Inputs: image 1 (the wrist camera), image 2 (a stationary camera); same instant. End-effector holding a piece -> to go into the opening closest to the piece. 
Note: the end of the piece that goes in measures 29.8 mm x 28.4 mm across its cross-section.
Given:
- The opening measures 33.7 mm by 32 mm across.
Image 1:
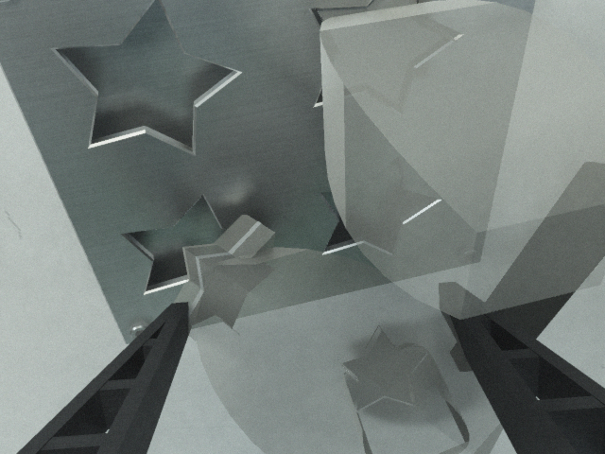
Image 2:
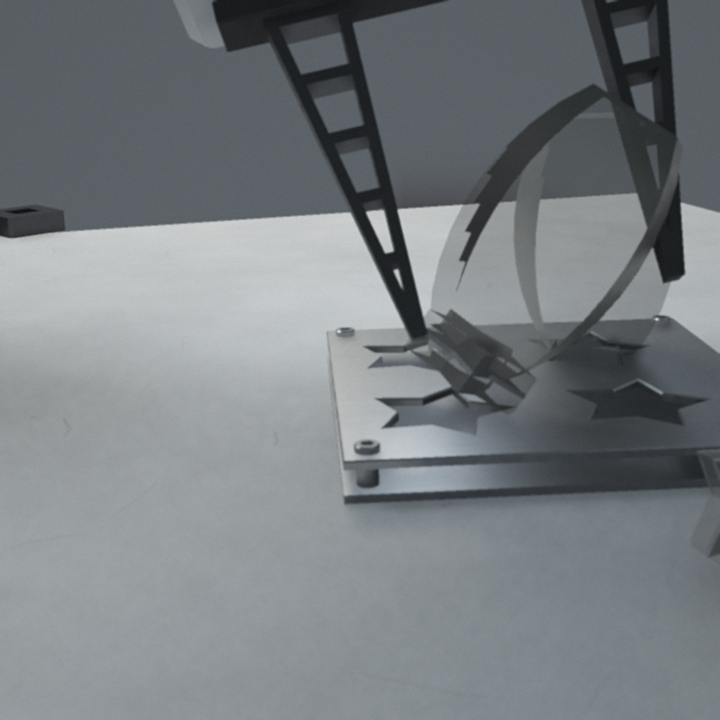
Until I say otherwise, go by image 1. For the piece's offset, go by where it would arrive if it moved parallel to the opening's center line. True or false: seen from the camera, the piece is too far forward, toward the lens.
True
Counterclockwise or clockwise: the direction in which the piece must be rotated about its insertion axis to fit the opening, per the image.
counterclockwise
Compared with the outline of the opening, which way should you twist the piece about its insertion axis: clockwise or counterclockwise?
Twist it counterclockwise.
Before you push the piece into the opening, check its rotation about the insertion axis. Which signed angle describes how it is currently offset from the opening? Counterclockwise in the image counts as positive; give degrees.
-28°
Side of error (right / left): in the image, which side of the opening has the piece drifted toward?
Right
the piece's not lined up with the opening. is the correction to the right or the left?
to the left
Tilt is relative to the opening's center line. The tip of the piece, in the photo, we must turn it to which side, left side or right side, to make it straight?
right
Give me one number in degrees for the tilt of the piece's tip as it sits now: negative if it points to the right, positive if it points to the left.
+34°
